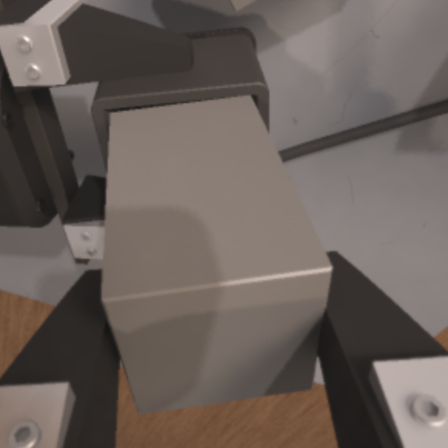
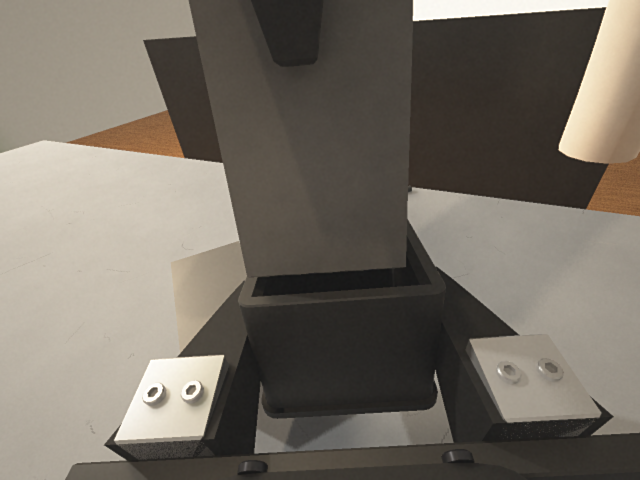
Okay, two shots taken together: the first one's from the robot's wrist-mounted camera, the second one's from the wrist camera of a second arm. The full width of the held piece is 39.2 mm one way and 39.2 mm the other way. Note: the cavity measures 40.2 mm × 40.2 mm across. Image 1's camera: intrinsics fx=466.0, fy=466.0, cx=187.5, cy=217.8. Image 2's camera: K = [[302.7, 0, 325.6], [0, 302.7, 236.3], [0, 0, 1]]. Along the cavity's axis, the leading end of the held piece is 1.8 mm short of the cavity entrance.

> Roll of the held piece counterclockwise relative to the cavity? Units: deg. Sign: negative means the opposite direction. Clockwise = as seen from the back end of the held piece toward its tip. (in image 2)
-0.6

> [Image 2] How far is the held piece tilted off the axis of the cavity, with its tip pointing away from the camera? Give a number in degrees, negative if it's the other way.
-4.8

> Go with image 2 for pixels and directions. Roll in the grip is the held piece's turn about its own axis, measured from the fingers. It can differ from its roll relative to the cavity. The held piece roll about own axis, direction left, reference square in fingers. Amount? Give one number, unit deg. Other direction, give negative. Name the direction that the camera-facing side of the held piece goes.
0.0
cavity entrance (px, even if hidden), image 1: (187, 167)
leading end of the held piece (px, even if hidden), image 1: (186, 162)
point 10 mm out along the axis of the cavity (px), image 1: (187, 186)
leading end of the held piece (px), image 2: (326, 240)
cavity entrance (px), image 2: (337, 245)
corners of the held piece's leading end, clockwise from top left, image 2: (274, 222), (379, 215), (403, 267), (249, 277)
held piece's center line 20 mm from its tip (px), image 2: (320, 175)
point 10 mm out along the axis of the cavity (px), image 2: (334, 216)
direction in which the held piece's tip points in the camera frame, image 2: [0.08, 0.91, 0.40]
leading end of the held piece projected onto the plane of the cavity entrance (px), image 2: (326, 246)
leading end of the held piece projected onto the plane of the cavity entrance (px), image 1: (186, 158)

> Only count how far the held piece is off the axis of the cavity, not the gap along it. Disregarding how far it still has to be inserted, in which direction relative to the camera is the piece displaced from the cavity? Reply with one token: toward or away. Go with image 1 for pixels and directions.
toward
